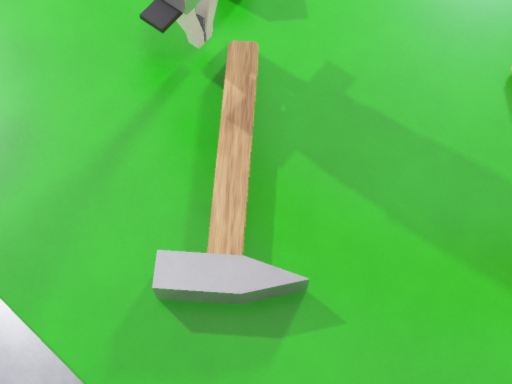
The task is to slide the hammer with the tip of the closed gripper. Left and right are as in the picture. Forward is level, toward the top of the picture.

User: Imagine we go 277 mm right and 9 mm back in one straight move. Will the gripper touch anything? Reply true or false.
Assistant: true
